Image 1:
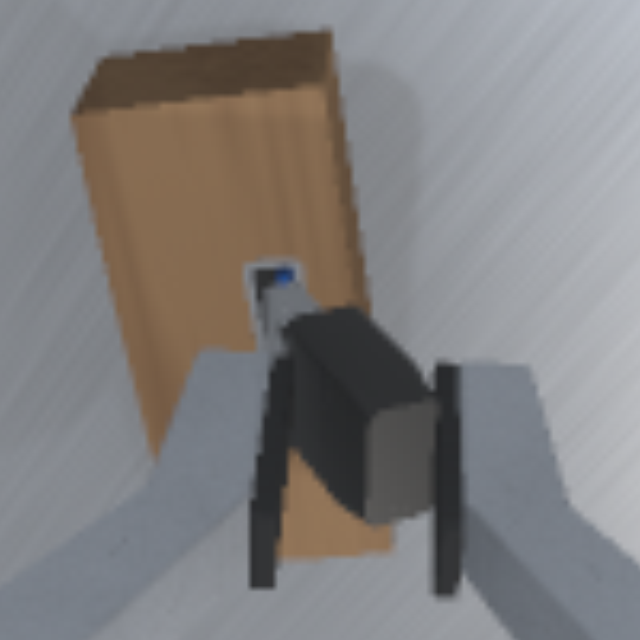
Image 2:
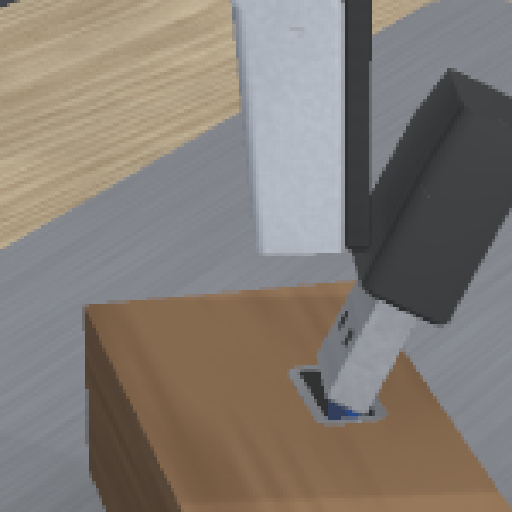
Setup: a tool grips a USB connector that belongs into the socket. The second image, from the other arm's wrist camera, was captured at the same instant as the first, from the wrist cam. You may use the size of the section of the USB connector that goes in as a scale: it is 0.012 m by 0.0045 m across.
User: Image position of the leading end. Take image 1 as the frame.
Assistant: [280, 327]
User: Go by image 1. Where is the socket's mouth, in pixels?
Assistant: [280, 312]
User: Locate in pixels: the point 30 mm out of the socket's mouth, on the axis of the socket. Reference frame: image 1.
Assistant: [258, 457]
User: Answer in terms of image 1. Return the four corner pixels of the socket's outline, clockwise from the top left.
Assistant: [251, 269], [293, 265], [308, 353], [268, 357]
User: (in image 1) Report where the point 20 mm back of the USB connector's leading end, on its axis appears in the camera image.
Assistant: [350, 406]
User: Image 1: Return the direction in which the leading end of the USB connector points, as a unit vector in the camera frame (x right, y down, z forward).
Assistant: [-0.45, -0.40, 0.80]
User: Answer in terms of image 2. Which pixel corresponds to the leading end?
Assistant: [339, 386]
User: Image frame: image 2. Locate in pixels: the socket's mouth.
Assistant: [337, 393]
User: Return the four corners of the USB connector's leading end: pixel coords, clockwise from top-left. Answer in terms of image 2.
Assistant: [314, 356], [354, 374], [365, 417], [324, 399]
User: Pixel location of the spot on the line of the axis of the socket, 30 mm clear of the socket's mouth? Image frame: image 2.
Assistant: [337, 109]
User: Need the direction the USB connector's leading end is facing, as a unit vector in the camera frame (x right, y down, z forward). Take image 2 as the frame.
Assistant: [-0.46, 0.85, 0.26]
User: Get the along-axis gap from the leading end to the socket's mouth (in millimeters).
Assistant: 1.3
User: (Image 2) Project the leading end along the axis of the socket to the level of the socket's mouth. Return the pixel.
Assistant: [339, 398]
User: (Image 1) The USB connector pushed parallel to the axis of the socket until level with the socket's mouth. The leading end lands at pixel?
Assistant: [281, 321]
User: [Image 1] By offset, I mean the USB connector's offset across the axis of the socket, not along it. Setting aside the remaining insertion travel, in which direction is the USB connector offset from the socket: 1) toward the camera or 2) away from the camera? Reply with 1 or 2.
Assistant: 2
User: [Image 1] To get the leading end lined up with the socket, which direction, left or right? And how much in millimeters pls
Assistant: 0.3 mm left
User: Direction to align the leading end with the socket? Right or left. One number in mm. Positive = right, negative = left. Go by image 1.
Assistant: -0.3
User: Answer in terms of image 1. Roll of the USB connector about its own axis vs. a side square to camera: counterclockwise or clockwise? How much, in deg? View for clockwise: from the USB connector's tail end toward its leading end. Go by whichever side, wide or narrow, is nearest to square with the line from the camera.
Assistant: 36 degrees clockwise
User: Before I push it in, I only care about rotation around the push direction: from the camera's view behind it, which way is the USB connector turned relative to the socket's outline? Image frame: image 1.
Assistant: Clockwise
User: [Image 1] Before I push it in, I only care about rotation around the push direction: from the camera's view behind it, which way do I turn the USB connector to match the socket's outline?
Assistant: Counterclockwise
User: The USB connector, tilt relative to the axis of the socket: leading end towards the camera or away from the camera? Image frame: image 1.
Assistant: away
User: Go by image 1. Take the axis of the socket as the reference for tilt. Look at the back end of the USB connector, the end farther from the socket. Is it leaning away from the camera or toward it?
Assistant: Toward it
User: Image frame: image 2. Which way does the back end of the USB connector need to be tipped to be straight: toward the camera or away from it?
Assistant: The back end needs to be tipped toward the camera.
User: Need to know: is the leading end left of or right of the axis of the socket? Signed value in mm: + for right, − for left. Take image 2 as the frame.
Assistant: +0.3
